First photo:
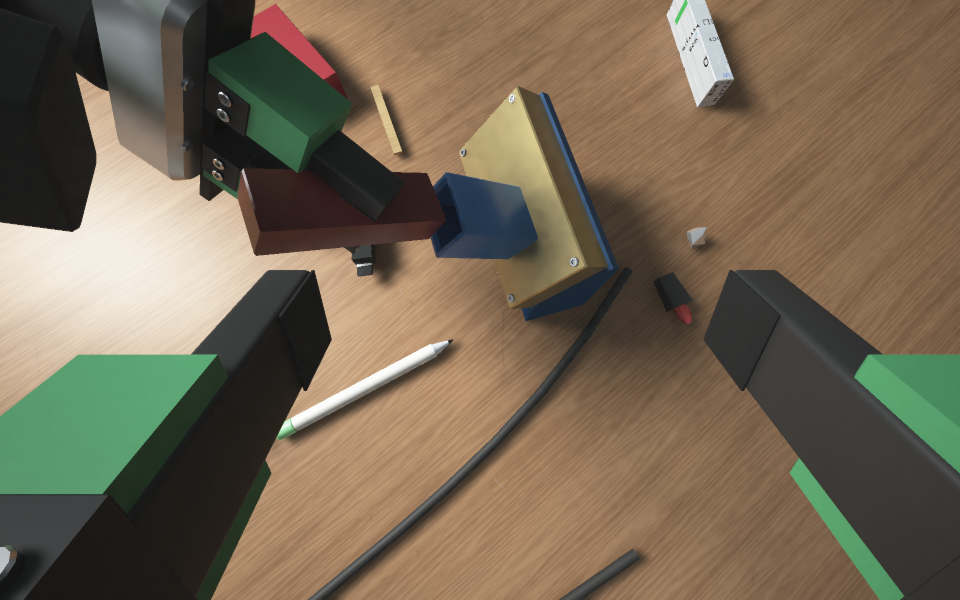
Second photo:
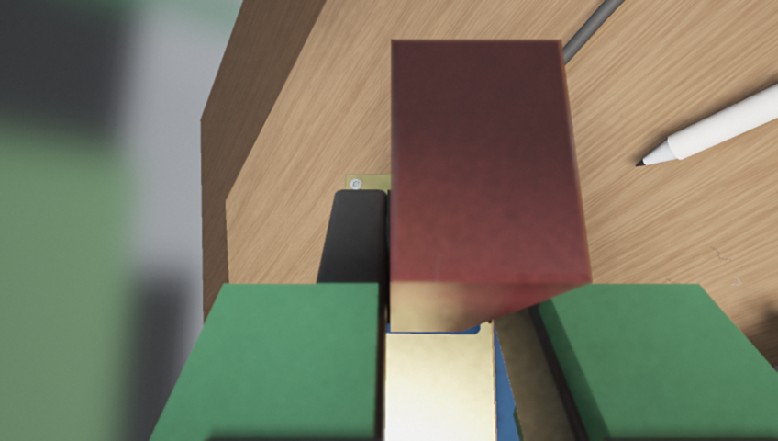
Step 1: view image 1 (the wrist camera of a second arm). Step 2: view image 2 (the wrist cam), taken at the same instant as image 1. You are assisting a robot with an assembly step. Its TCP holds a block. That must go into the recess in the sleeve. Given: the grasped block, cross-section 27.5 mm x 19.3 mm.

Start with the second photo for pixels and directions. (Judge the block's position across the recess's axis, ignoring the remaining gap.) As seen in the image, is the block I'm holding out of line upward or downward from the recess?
downward
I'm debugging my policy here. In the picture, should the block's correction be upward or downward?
Upward
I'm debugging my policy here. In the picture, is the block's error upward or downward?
Downward
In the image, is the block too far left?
Yes
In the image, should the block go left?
No
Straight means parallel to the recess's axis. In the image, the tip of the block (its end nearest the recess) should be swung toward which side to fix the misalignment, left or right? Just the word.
right
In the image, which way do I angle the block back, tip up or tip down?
Tip up
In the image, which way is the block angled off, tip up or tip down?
Tip down
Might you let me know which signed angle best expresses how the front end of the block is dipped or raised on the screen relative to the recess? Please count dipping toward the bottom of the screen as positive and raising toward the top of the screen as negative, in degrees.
+6°
